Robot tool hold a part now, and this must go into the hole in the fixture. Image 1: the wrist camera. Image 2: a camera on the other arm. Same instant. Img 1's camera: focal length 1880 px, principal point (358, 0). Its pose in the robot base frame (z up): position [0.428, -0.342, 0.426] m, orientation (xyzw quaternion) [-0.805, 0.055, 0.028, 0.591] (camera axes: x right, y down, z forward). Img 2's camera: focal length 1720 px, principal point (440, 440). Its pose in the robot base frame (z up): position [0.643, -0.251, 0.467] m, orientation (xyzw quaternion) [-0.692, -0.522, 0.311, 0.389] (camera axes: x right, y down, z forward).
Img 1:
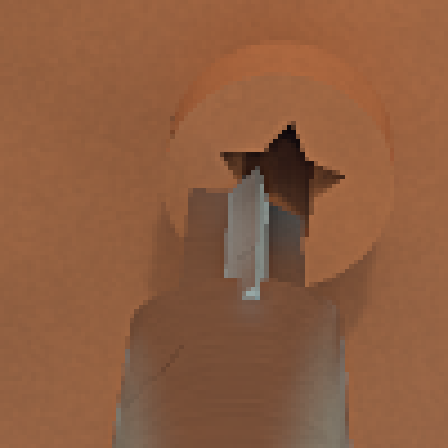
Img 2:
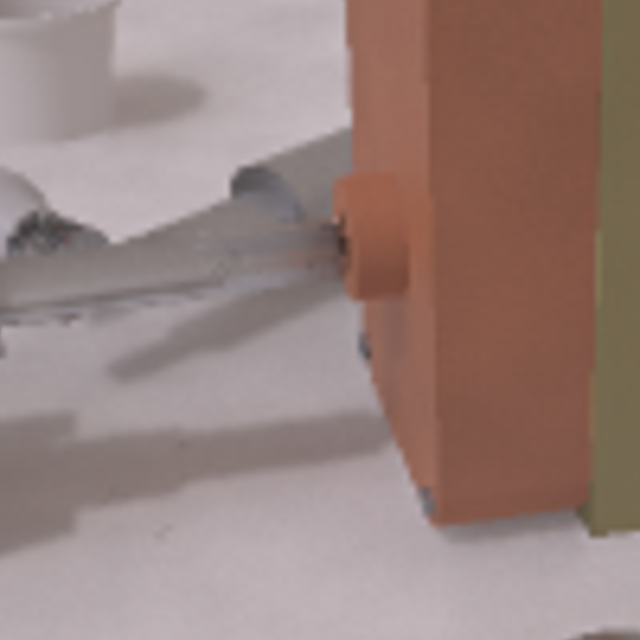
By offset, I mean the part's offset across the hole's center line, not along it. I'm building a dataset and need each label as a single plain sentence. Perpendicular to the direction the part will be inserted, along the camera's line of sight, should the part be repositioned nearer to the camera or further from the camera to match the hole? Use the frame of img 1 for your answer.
It should be repositioned nearer to the camera.

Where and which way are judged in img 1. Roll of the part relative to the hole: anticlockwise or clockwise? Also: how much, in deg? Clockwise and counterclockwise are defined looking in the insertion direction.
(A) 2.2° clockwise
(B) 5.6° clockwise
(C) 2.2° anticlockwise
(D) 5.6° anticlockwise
B

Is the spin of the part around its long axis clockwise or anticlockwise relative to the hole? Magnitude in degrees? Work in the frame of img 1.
5.6° clockwise

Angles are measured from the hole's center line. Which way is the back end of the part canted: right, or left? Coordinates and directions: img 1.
It's canted right.

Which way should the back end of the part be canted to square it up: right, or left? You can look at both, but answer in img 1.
It should be canted left.

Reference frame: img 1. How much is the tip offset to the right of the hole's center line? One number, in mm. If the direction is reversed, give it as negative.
-2.6

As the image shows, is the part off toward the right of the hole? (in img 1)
No
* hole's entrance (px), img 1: (278, 183)
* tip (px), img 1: (241, 218)
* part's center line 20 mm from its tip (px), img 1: (235, 344)
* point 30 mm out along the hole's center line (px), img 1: (264, 375)
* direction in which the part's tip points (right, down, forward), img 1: [-0.04, -0.31, 0.95]
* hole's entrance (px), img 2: (344, 239)
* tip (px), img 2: (337, 246)
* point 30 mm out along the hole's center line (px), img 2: (129, 263)
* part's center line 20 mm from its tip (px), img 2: (198, 265)
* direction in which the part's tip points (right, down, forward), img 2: [0.97, -0.16, 0.19]
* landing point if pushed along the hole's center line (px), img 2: (341, 245)
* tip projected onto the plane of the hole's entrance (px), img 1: (241, 215)

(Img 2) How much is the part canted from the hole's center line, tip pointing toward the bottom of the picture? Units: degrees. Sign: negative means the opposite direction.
-1.4

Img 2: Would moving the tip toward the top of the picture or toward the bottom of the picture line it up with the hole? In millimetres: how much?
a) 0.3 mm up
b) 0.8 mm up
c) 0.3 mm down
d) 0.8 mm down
b

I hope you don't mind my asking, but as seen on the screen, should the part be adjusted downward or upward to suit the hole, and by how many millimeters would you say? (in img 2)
Upward, 0.8 mm
